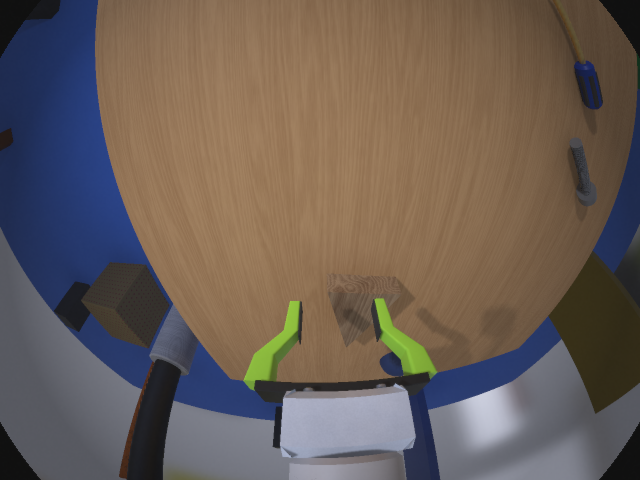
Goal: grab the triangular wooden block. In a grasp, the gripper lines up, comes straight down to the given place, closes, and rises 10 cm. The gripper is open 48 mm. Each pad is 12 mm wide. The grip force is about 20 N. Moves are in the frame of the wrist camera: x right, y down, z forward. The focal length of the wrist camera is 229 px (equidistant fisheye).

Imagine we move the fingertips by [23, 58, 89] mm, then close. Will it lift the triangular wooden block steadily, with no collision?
Yes

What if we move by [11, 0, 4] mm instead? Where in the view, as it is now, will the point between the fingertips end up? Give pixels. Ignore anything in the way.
[352, 303]

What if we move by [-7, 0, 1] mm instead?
[327, 305]

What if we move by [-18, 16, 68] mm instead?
[313, 301]

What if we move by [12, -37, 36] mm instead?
[348, 249]

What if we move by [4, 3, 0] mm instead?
[343, 309]

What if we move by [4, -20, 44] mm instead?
[338, 268]

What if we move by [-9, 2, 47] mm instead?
[323, 293]

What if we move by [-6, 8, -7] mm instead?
[329, 319]
